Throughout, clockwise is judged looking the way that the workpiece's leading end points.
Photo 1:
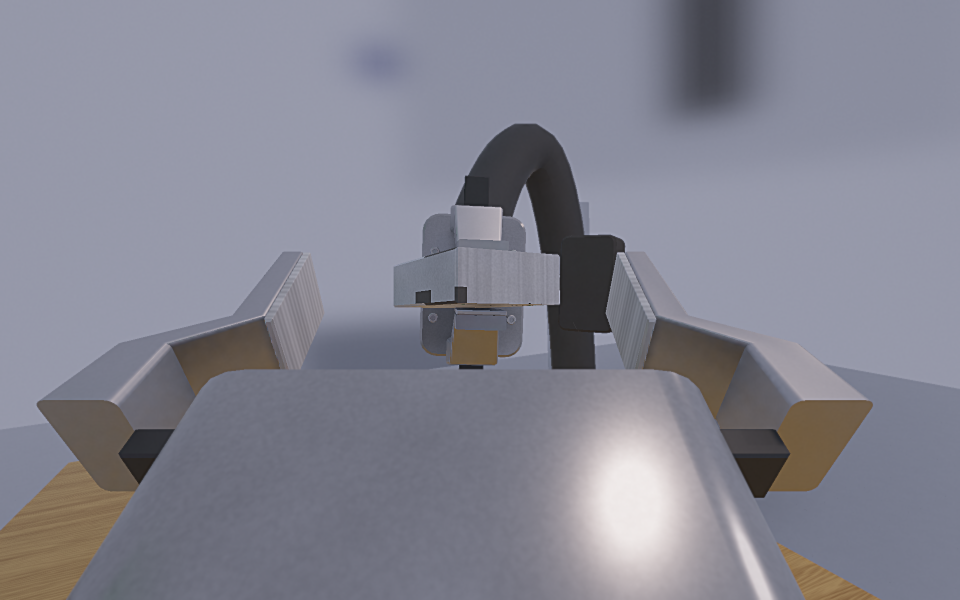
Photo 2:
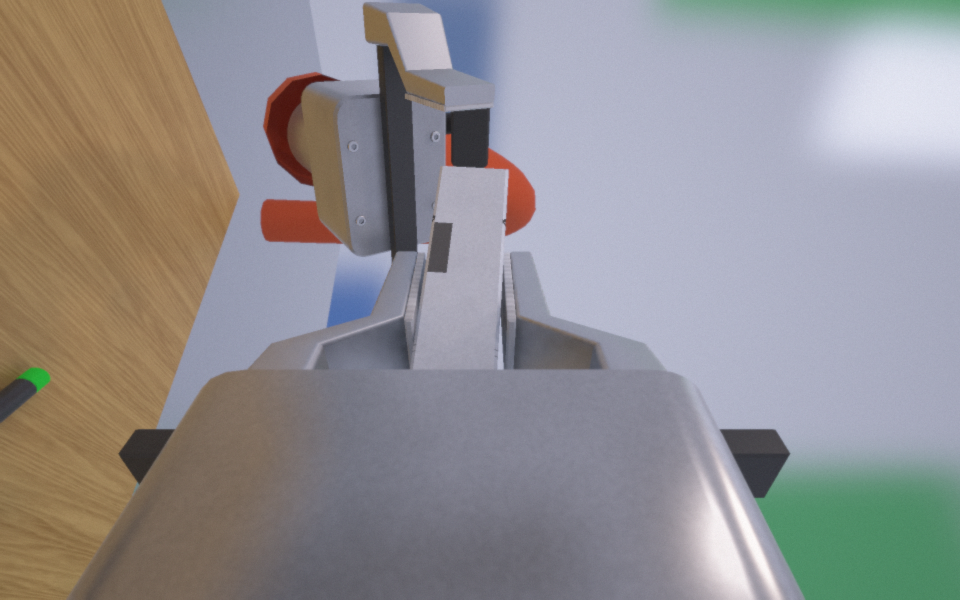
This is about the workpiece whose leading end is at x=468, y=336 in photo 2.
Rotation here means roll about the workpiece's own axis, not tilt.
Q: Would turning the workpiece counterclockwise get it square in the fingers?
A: yes
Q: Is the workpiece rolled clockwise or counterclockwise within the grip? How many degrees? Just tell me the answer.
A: clockwise, 4°
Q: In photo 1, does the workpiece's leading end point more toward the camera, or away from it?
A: toward
